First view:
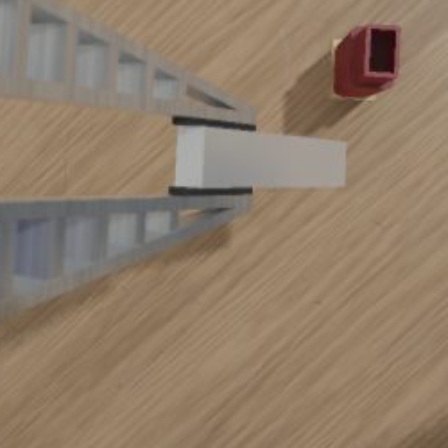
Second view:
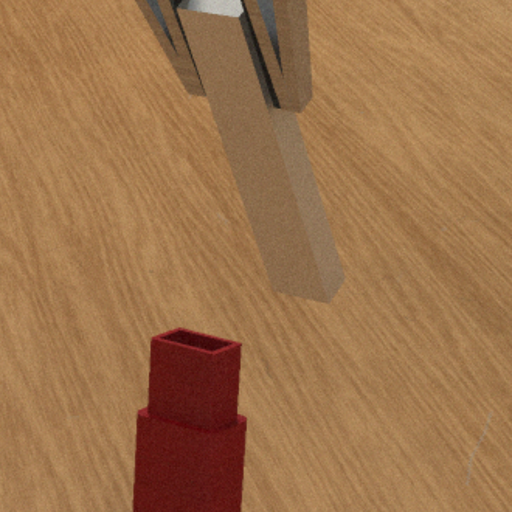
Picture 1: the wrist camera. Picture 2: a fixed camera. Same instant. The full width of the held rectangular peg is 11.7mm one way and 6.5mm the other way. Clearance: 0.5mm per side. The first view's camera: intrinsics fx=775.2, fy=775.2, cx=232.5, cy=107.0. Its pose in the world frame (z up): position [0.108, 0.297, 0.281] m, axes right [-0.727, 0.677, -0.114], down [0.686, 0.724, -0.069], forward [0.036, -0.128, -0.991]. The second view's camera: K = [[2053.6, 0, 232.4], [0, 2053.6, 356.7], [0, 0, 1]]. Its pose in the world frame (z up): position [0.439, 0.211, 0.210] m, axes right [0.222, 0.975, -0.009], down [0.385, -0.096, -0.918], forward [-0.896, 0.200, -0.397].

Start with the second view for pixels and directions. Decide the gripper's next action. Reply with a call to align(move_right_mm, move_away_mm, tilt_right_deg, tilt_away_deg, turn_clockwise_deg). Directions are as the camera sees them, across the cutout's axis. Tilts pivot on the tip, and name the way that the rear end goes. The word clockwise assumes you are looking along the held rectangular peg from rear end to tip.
align(-20.5, 31.0, 17, 29, 1)
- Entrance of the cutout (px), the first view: [382, 50]
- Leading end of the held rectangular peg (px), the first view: [334, 163]
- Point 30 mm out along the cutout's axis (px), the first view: [406, 34]
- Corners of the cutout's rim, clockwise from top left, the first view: [371, 28], [396, 30], [394, 73], [368, 71]
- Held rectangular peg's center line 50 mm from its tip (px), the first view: [231, 158]
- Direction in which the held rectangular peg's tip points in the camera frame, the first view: [0.54, 0.08, 0.84]
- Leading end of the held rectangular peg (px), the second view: [309, 285]
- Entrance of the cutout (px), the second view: [196, 340]
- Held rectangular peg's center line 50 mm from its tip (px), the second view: [240, 71]
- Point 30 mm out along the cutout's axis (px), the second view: [204, 192]
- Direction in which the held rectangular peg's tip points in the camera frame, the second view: [0.25, 0.67, 0.70]
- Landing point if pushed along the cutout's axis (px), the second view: [300, 397]
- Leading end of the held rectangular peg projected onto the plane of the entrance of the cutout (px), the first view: [324, 162]
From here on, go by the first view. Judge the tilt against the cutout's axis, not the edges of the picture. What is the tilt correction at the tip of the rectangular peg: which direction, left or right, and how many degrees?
Left, 33°
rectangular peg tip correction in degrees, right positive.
-33
